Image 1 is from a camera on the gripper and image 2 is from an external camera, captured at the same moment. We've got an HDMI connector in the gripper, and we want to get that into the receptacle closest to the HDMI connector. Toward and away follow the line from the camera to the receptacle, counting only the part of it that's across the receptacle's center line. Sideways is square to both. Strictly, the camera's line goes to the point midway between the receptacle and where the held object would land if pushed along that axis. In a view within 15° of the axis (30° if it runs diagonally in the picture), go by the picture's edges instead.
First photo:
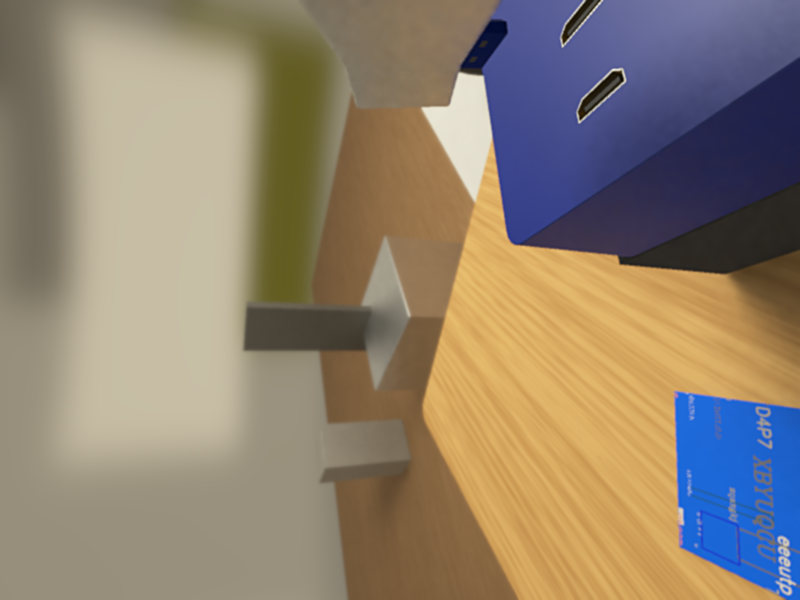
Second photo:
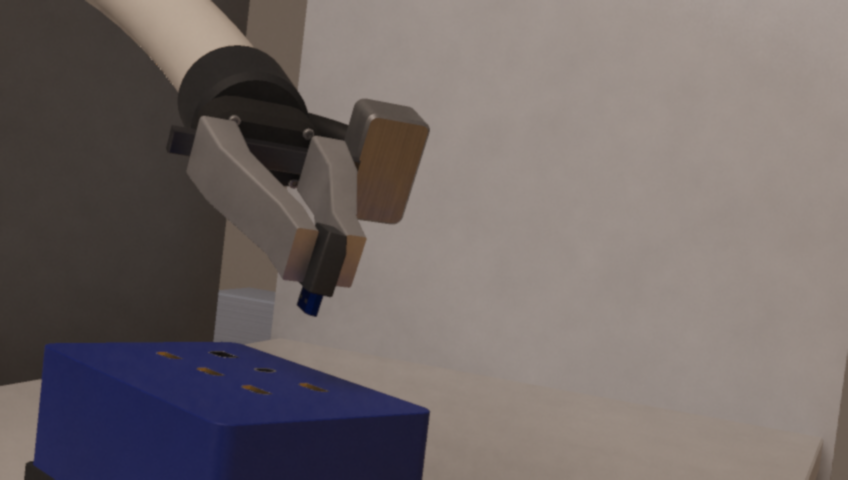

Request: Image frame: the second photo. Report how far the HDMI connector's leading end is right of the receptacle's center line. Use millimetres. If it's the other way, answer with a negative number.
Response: -5.8
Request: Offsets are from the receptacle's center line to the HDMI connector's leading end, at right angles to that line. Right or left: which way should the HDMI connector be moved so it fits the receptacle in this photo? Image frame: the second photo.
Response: right
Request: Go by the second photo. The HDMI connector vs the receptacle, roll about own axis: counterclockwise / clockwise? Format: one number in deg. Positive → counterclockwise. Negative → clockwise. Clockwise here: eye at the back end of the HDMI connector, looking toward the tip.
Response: -15.5
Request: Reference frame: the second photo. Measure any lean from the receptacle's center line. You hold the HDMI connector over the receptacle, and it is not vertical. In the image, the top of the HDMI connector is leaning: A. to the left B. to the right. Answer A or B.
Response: B
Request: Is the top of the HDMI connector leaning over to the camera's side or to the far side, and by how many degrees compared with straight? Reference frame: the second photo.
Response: To the camera's side, 5.2 degrees.
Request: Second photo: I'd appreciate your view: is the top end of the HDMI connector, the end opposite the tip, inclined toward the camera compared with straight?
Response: Yes
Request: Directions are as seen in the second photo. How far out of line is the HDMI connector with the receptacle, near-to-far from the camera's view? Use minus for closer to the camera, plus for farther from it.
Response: -4.8 mm
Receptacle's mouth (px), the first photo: (598, 94)
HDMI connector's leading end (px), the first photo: (494, 42)
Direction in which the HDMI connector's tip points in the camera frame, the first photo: [0.97, -0.11, 0.21]
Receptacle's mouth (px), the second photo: (312, 387)
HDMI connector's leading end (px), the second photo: (305, 310)
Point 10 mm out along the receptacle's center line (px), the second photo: (315, 361)
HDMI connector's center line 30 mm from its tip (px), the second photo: (329, 234)
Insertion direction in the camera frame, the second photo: [-0.12, 0.99, 0.05]
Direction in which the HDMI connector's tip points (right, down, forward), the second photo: [-0.31, 0.94, 0.12]
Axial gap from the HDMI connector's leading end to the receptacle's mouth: 29.6 mm
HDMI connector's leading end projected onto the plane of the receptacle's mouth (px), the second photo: (296, 388)
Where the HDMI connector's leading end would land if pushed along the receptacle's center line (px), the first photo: (591, 71)
